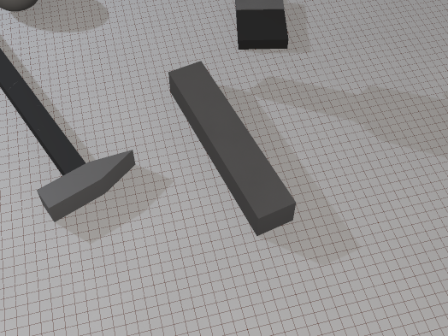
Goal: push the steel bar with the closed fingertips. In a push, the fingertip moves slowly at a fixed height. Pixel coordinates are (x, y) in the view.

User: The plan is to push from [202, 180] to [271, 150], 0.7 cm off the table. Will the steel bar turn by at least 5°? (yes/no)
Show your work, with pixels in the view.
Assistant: In the view, it goes mostly right.
The center of mass is at [226, 141].
The push's line passes below the center of mass.
Pushing right, below the center of mass, turns it counterclockwise.
Answer: yes
